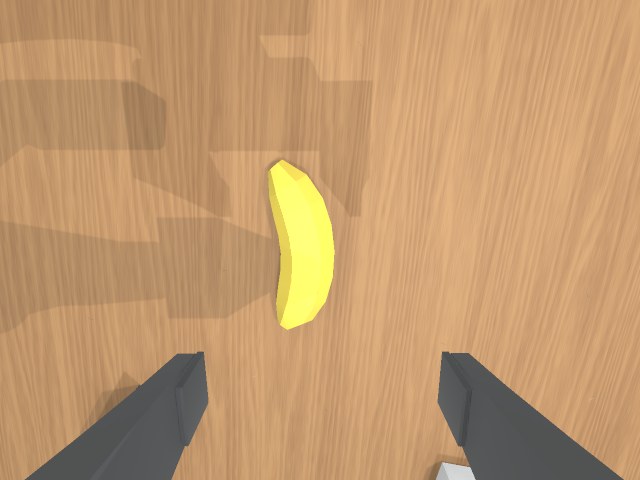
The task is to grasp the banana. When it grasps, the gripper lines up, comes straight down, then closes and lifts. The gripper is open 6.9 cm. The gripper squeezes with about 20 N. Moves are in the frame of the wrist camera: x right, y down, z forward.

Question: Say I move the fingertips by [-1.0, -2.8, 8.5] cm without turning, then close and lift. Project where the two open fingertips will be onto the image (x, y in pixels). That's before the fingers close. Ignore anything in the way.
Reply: [239, 263] and [366, 263]

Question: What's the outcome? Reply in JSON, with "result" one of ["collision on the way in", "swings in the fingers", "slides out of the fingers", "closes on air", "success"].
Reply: {"result": "closes on air"}
